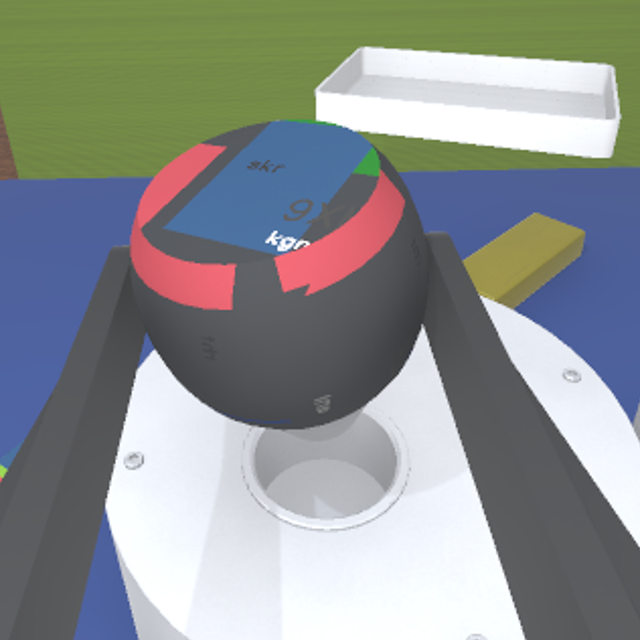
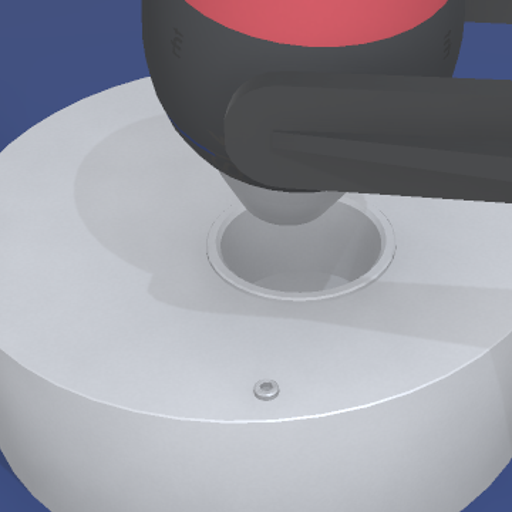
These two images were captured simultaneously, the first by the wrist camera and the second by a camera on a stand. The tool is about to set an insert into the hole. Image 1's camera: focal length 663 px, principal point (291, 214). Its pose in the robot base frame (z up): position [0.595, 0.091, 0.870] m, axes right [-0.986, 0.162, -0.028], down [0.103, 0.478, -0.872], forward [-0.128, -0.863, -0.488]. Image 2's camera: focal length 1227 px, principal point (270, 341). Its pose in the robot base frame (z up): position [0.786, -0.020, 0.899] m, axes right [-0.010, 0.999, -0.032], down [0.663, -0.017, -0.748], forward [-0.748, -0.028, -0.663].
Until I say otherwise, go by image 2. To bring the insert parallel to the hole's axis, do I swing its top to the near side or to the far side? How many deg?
11° to the far side

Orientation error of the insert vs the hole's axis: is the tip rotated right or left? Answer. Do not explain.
Left

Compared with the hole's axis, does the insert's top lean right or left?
Right

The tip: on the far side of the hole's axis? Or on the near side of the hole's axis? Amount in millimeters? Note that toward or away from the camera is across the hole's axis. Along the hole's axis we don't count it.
0.4 mm to the near side
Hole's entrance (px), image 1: (325, 452)
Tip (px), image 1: (320, 405)
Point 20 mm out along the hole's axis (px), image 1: (324, 392)
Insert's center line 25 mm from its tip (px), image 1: (300, 334)
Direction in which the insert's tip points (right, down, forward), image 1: [0.20, 0.79, 0.58]
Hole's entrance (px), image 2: (300, 238)
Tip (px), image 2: (285, 191)
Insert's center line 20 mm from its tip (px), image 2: (292, 119)
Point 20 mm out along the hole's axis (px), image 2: (299, 160)
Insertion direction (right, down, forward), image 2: [0.03, 0.75, 0.66]
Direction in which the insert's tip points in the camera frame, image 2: [-0.06, 0.61, 0.79]
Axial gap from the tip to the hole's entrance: 12.8 mm
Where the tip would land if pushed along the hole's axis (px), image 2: (286, 240)
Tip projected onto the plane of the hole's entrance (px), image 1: (320, 443)

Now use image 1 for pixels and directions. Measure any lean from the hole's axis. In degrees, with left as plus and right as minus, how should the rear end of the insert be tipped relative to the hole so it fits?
-10°

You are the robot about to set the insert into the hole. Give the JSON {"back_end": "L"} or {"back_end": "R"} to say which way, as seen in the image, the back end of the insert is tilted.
{"back_end": "L"}
